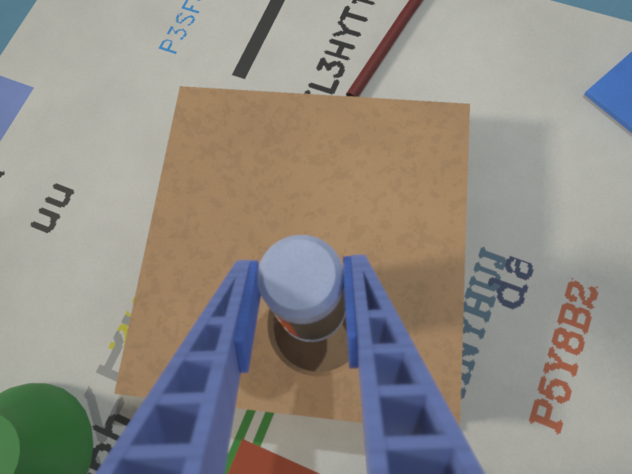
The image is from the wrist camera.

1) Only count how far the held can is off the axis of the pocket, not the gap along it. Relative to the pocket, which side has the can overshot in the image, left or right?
Left
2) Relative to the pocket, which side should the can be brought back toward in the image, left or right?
Right
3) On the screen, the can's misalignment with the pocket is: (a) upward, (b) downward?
(a) upward
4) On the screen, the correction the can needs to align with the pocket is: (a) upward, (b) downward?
(b) downward
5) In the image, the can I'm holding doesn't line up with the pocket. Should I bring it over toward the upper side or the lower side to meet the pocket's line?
lower
